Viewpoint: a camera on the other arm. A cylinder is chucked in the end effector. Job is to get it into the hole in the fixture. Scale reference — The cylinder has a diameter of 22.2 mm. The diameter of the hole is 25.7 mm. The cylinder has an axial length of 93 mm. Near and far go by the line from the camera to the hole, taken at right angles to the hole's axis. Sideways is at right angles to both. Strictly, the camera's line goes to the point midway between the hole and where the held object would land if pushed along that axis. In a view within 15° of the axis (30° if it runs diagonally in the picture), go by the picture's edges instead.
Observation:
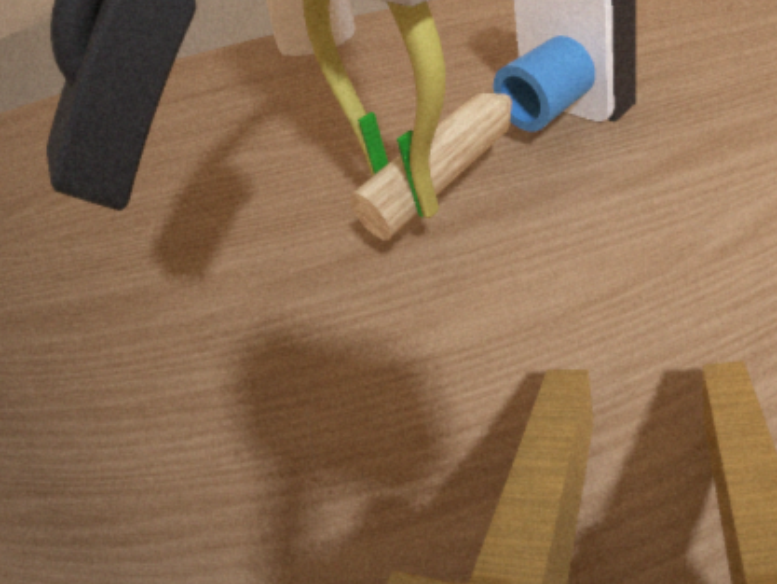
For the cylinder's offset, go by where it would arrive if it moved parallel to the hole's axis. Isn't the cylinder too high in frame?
Yes
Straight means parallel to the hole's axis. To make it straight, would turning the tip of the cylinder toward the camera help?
Yes
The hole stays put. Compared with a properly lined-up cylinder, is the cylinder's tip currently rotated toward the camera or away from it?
The tip is rotated 2° away from the camera.
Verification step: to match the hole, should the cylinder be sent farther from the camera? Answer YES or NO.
YES
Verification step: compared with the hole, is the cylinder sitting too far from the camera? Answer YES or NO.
NO
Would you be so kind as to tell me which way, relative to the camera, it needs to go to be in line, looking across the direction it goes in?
Away from the camera
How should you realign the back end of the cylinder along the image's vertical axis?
Tilt it up
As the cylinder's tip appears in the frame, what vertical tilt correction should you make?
Tip tilted down
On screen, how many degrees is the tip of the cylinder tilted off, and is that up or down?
4°, up
